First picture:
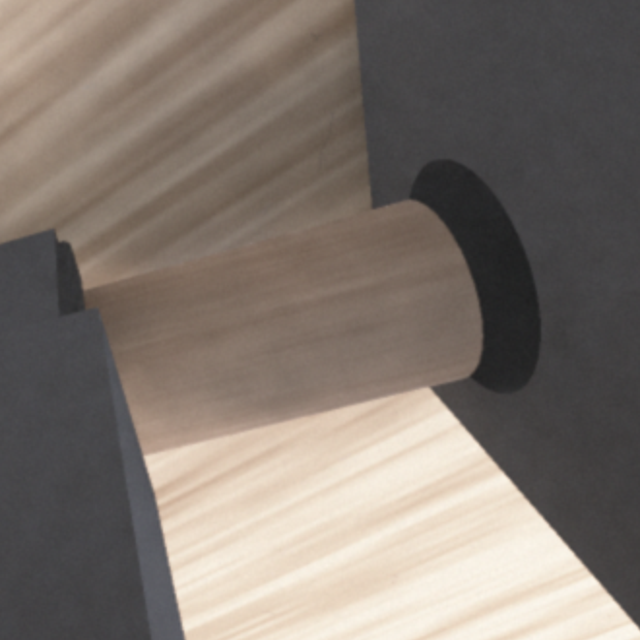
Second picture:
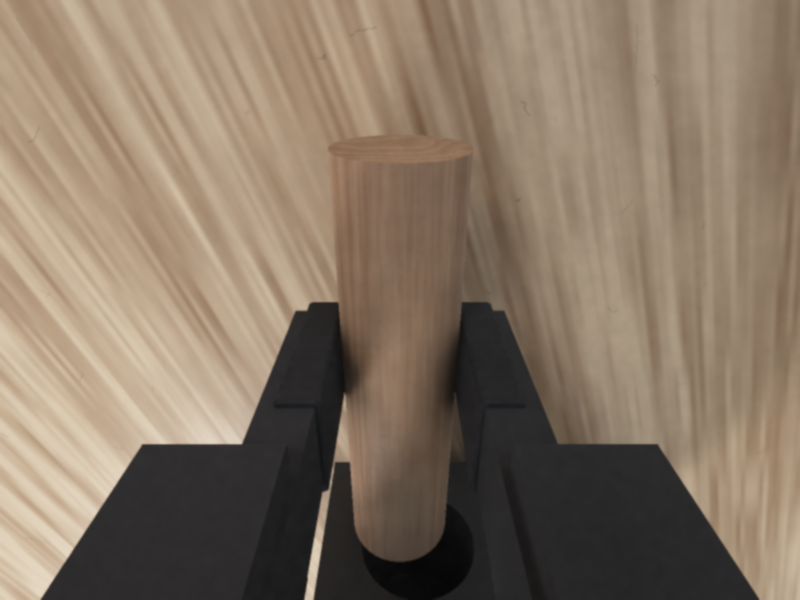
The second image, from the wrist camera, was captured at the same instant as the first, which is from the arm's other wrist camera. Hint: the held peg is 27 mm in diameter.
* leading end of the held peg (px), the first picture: [429, 289]
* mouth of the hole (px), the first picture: [464, 276]
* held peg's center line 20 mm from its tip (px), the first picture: [292, 325]
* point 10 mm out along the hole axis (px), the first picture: [387, 296]
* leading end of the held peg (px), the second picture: [399, 517]
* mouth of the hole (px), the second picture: [417, 542]
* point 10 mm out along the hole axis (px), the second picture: [418, 519]
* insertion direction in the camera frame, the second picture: [0.00, 0.88, 0.47]
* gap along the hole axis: 1 mm
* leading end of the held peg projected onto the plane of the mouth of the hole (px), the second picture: [399, 520]
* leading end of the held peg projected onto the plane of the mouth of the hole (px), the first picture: [438, 286]

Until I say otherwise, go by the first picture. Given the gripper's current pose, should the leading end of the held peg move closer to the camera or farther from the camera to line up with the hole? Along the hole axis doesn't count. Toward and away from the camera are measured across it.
closer

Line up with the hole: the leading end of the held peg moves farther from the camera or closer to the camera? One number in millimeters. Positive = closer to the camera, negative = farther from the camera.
+9

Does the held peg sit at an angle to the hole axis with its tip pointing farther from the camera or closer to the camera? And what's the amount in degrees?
1° farther
